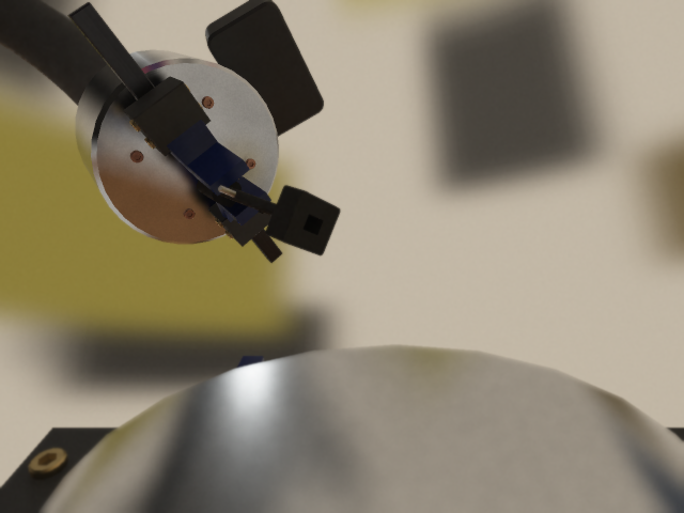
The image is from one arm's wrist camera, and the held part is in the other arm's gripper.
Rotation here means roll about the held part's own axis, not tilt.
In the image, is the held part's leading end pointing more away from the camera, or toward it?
toward

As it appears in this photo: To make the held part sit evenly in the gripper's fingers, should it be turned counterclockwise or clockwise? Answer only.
clockwise
